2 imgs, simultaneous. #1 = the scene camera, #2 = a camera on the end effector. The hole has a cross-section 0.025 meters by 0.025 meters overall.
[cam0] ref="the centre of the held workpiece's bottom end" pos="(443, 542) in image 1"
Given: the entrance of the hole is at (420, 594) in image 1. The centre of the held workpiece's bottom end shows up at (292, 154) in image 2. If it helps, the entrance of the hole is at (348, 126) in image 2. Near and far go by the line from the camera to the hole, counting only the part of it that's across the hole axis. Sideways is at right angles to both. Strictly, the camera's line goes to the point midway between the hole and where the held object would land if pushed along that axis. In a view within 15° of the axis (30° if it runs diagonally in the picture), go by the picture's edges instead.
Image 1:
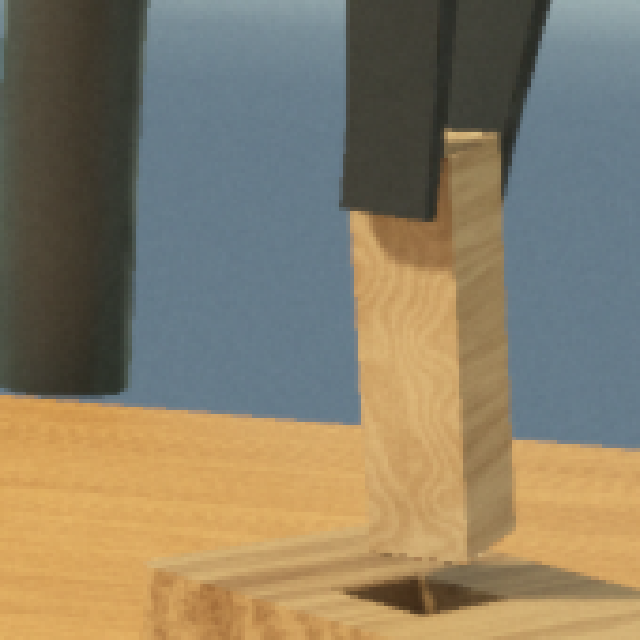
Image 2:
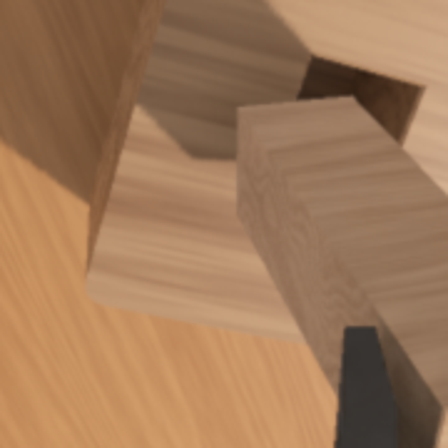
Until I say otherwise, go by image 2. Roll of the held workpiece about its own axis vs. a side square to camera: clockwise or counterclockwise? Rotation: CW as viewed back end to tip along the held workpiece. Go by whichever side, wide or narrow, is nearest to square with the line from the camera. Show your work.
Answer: Across its tip, its midline runs from (236, 160) to (346, 148)
Square to the camera, that would run from (245, 189) to (339, 119)
So it's rolled about 34° clockwise
Answer: Clockwise
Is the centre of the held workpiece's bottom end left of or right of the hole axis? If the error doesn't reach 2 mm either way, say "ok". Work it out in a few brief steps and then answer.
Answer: Tip at (292, 154), hole at (348, 126)
Gap along the axis ≈ 8.7 mm
Pushed straight in, it lands at (285, 137)
Its miss has a component of 61.2 px left
Scale that way ≈ 4.8 px/mm
Offset = 61.2 / 4.8 = 12.8 mm
Answer: Left
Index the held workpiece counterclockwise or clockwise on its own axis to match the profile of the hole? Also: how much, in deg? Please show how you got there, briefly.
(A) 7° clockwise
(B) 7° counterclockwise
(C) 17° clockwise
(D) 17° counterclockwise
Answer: Across its tip, its midline runs from (236, 160) to (346, 148)
Matched to the hole, that would run from (239, 144) to (343, 164)
So it's rolled about 17° counterclockwise
Answer: C
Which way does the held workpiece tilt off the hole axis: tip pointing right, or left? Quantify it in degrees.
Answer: 6° left
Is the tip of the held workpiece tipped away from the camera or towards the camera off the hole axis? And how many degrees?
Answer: 6° towards
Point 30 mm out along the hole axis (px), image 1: (428, 454)
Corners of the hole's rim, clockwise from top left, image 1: (337, 590), (419, 575), (504, 598), (422, 614)
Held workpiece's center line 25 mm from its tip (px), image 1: (437, 430)
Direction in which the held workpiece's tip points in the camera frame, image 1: [0.05, 0.93, 0.37]
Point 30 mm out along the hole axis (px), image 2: (387, 189)
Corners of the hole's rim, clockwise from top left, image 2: (313, 56), (422, 87), (380, 191), (273, 165)
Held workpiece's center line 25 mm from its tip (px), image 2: (338, 216)
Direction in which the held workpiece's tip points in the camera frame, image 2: [-0.26, -0.45, 0.86]
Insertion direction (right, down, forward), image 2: [-0.11, -0.42, 0.90]
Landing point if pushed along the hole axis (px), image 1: (440, 581)
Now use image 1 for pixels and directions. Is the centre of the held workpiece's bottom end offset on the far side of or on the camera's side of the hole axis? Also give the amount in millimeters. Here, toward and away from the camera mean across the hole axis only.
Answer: 12.9 mm to the far side
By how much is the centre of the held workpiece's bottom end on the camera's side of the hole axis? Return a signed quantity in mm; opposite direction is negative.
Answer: -12.9
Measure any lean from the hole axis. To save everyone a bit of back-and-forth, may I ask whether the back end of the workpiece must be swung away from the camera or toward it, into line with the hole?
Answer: Away
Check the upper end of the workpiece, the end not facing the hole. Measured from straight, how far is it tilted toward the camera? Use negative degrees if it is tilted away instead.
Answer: 7°
